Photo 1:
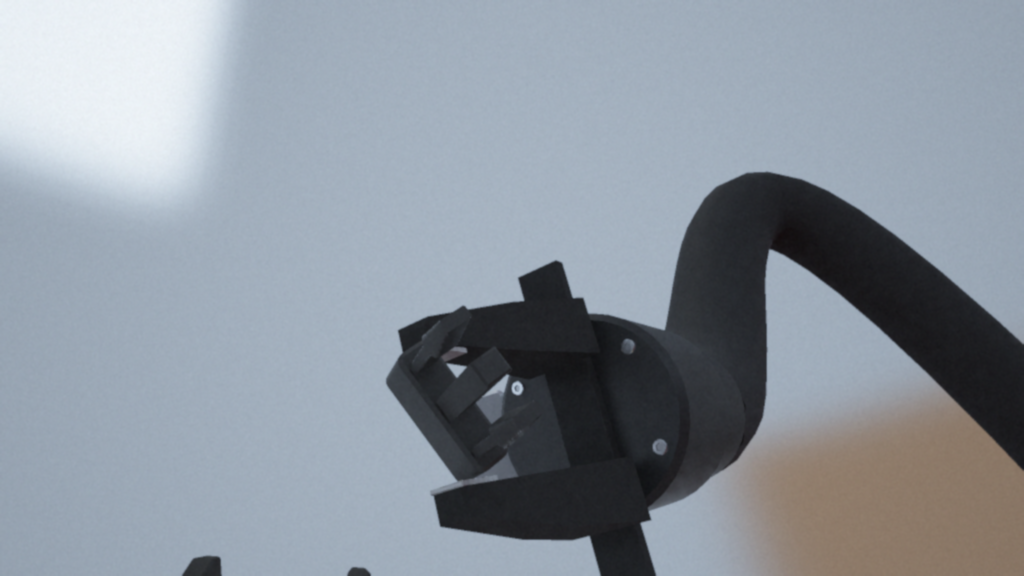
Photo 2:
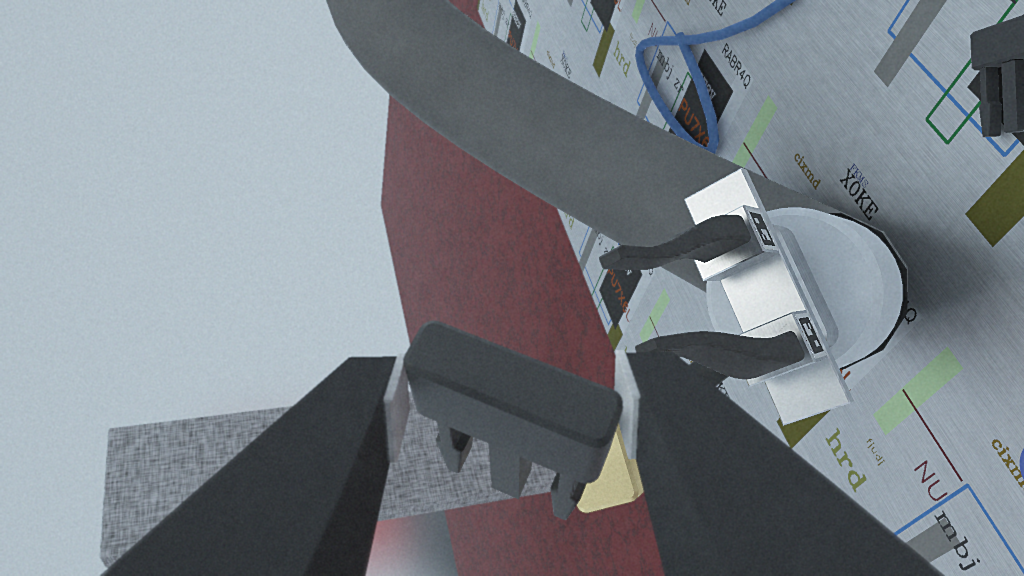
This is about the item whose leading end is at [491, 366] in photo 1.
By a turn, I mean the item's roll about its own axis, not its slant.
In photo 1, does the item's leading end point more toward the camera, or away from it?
Toward
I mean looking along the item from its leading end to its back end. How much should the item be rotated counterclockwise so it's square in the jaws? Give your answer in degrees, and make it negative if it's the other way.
-25
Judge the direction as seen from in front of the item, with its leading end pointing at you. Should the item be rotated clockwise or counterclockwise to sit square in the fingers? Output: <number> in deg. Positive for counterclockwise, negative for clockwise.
-25
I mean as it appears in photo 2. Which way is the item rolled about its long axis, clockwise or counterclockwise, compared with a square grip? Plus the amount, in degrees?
Clockwise, 25°
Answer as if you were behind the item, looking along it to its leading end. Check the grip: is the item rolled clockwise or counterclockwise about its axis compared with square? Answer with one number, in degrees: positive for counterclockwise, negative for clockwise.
-25
